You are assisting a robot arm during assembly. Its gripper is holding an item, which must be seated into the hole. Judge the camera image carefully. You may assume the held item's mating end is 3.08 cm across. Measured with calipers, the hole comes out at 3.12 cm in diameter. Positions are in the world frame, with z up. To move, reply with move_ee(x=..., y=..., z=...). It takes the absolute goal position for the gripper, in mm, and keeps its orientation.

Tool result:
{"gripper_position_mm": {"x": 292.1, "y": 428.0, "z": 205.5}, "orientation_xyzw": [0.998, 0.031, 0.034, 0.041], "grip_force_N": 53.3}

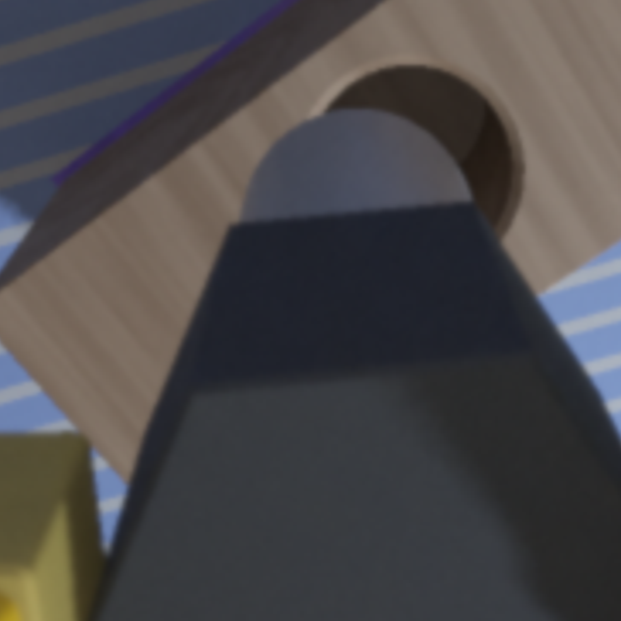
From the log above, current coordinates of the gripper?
{"x": 292.1, "y": 428.0, "z": 205.5}
